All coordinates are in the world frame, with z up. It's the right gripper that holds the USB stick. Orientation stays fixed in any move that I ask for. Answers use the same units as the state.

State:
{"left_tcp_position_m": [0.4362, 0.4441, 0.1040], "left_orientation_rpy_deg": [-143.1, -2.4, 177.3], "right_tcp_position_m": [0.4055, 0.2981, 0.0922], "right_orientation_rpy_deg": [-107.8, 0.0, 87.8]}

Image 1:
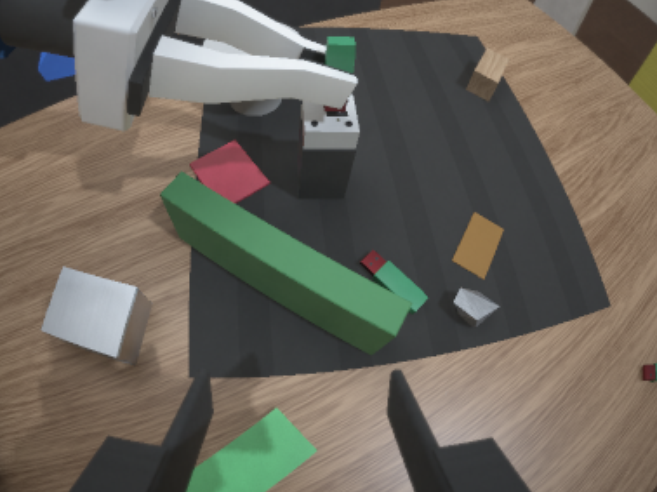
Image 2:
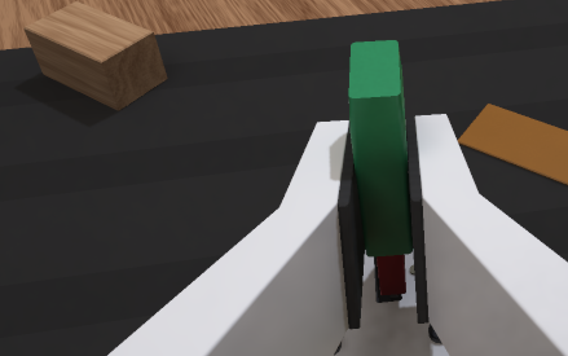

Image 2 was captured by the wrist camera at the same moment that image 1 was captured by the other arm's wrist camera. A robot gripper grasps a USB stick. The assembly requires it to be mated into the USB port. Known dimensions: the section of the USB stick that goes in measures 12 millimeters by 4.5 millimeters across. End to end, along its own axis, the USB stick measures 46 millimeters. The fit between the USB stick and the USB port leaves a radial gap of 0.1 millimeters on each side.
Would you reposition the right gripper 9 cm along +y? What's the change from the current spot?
[0.0000, 0.0900, 0.0000]
